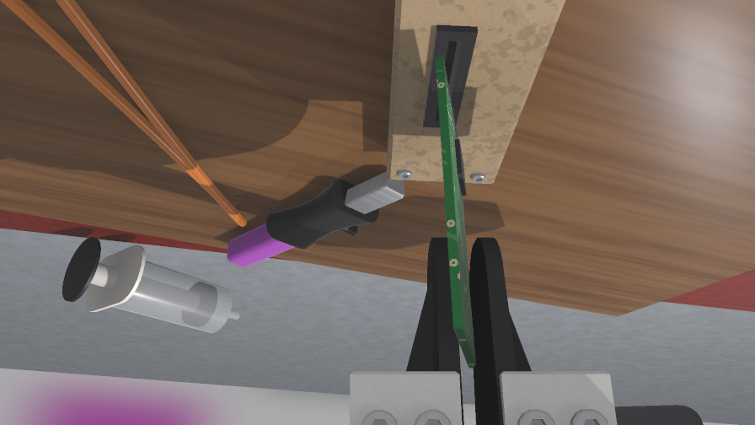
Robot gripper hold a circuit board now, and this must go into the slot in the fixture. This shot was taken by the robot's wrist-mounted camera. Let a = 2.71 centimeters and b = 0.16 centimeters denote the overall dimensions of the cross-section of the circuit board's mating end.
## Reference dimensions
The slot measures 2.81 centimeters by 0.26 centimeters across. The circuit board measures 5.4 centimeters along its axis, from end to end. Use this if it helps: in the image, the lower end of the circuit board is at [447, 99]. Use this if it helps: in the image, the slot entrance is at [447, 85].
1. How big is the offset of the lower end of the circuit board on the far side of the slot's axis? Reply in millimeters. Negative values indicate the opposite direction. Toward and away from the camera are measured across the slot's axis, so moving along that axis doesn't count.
-3.1
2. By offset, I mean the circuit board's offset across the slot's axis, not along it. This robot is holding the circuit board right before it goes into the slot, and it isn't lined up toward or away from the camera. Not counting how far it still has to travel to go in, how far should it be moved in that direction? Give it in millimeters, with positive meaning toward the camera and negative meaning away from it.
-3.1 mm
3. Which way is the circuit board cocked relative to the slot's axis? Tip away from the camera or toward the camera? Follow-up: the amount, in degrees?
Away, 1°
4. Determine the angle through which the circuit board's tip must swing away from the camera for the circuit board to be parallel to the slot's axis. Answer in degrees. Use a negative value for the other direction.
-1
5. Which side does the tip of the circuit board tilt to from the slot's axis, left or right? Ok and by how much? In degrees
Left, 3°
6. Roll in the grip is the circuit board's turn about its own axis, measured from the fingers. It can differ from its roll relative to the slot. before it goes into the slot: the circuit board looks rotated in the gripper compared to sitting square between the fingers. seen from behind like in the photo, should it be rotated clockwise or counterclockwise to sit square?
clockwise
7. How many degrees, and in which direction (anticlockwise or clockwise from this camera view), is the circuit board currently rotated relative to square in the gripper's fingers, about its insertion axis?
14°, anticlockwise
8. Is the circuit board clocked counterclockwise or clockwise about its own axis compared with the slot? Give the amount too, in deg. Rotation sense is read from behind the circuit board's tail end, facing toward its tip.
Counterclockwise, 14°
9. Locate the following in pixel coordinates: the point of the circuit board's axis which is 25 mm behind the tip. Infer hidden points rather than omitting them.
[455, 201]
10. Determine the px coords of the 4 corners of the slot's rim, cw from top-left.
[449, 41], [461, 41], [445, 121], [435, 121]
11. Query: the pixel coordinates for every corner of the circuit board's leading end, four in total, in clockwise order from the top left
[435, 57], [443, 56], [457, 134], [450, 135]
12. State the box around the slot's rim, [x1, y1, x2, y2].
[435, 41, 461, 121]
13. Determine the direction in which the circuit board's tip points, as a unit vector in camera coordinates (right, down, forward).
[0.00, -0.88, 0.47]
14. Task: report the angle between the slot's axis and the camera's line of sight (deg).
52°
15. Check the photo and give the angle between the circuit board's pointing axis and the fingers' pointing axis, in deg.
6°
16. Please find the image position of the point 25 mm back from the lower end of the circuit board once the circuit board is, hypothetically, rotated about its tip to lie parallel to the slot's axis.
[448, 202]
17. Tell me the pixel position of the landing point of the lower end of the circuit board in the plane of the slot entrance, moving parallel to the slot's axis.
[447, 76]
